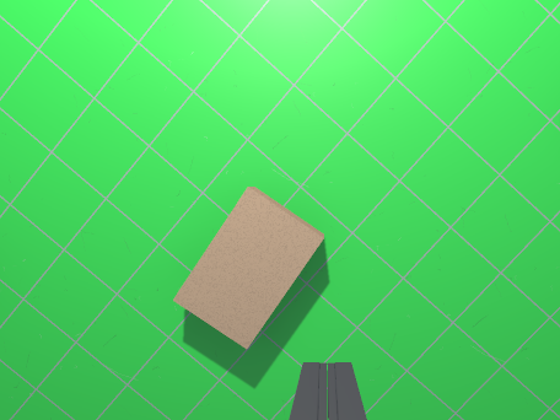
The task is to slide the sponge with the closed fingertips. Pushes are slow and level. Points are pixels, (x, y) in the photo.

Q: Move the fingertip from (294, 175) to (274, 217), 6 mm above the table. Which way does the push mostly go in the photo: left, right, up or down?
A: down

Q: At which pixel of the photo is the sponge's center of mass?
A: (250, 266)

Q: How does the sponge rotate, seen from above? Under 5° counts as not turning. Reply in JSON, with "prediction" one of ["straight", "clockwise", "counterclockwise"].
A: {"prediction": "straight"}
